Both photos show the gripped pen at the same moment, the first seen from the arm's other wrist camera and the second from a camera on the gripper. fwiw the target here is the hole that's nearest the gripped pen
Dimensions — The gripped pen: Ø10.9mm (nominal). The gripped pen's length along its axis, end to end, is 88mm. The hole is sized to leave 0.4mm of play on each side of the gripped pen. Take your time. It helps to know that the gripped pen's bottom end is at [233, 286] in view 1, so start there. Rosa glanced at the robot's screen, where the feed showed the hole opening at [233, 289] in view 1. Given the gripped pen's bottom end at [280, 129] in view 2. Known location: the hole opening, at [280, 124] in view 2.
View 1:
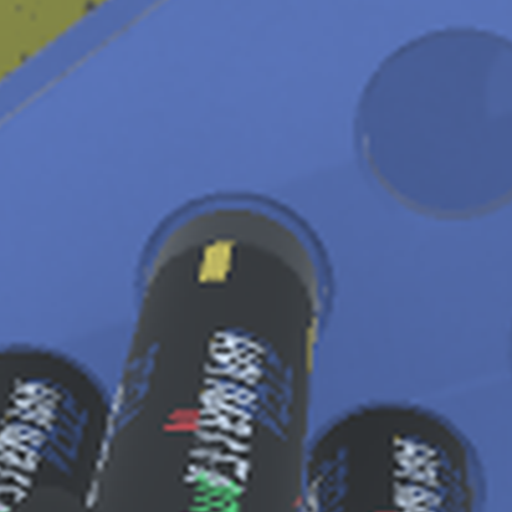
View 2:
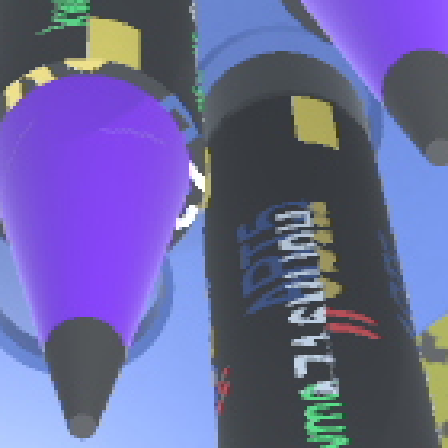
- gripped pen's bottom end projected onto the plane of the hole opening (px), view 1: [233, 285]
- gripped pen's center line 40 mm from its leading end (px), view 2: [324, 418]
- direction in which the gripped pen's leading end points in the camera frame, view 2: [-0.10, -0.54, 0.84]
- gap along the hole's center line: 0.2 mm
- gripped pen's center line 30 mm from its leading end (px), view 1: [204, 450]
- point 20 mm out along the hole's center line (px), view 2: [298, 253]

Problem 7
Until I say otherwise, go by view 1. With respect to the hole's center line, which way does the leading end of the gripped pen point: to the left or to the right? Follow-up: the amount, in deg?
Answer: 0 deg
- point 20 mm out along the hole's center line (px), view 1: [217, 390]
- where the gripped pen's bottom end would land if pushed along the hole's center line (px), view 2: [280, 128]

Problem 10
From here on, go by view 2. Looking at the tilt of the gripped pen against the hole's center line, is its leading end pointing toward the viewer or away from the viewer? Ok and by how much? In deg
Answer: 0 deg
